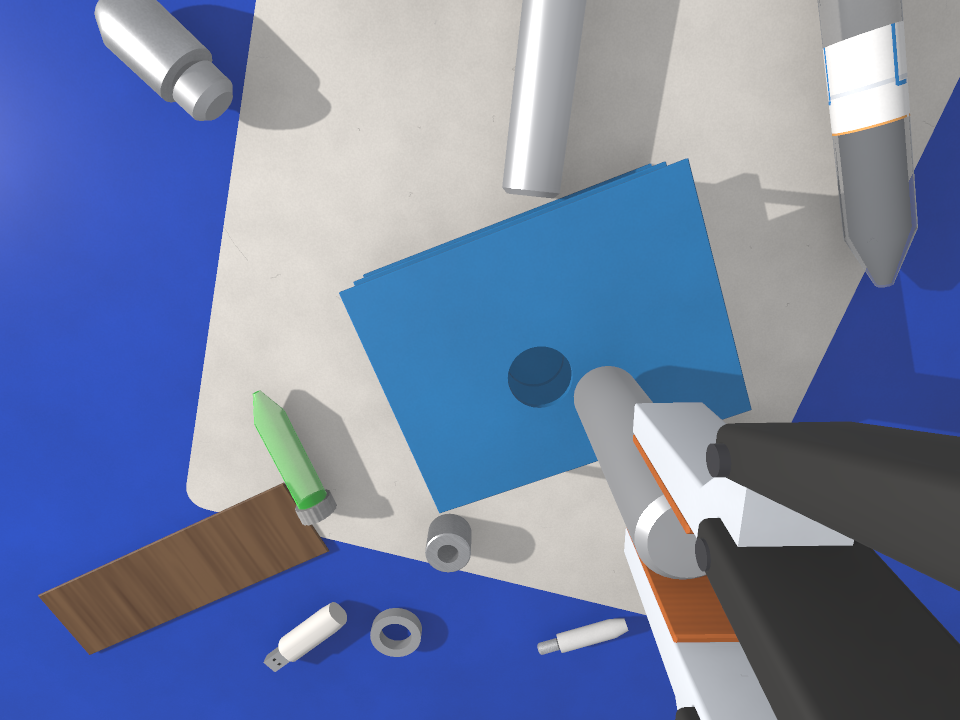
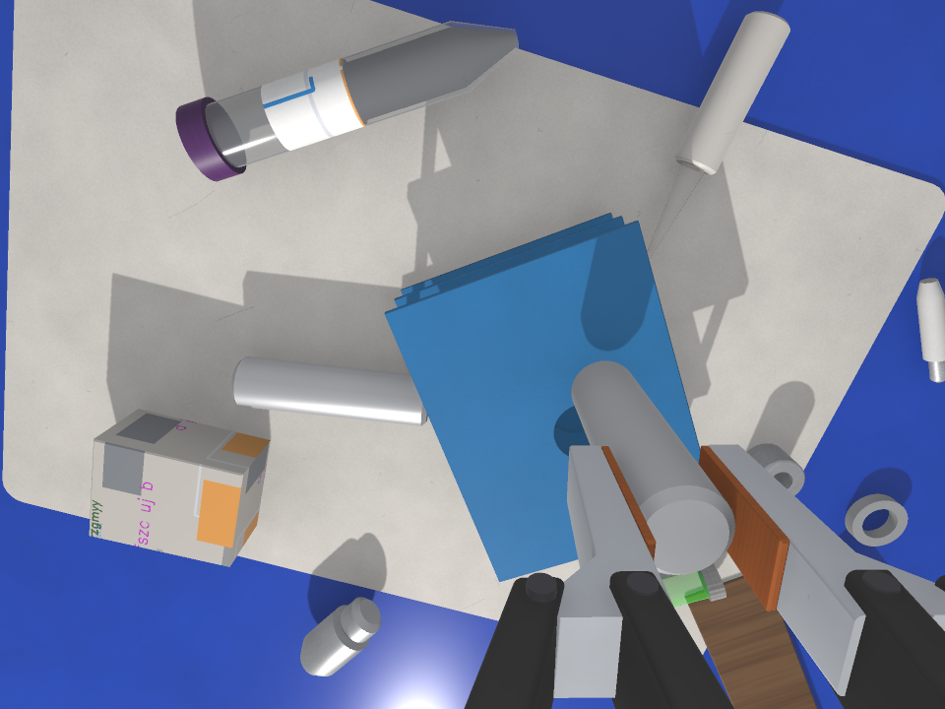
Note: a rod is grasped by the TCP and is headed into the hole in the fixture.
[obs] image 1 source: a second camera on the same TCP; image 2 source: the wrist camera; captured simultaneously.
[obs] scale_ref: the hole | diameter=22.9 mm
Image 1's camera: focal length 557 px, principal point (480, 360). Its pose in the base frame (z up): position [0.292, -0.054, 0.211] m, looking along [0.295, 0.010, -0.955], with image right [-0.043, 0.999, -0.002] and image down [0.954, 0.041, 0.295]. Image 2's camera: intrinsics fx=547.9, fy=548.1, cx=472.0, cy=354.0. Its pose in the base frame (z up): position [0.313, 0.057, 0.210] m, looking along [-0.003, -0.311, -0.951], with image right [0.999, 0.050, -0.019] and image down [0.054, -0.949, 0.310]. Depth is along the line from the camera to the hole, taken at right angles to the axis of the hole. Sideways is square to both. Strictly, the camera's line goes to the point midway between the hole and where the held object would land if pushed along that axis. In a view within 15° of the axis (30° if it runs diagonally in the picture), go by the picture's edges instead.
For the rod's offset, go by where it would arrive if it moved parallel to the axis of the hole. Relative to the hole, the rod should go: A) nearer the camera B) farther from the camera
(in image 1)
A
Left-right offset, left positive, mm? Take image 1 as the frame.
-18 mm
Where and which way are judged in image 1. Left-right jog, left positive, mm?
18 mm
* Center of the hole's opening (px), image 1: (540, 377)
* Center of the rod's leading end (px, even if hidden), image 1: (604, 394)
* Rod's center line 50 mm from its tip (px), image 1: (646, 465)
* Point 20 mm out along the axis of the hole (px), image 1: (546, 398)
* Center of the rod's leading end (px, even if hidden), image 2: (602, 388)
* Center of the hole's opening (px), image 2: (584, 432)
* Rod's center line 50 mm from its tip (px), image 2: (642, 460)
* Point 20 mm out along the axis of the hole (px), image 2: (595, 458)
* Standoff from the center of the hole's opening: 9 mm
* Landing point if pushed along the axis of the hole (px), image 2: (596, 379)
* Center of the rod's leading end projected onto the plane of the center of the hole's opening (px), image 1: (599, 385)
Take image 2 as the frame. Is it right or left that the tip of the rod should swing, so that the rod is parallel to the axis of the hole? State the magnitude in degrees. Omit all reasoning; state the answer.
0 degrees
